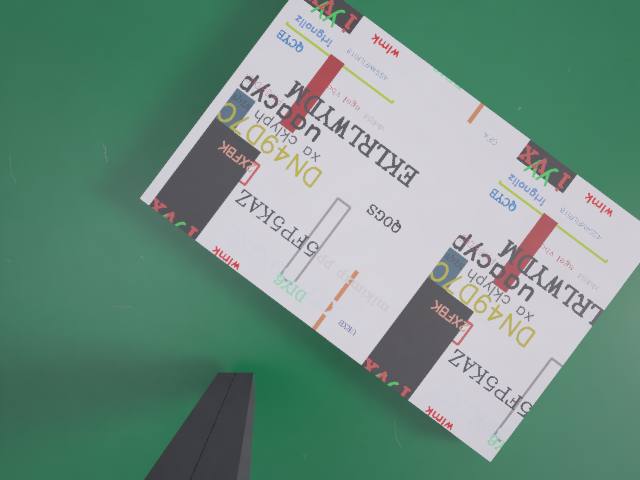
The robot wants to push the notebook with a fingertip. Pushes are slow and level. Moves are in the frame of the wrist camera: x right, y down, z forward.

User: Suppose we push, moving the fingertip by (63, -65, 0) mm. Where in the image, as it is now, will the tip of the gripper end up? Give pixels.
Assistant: (441, 170)

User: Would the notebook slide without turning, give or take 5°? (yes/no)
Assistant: yes
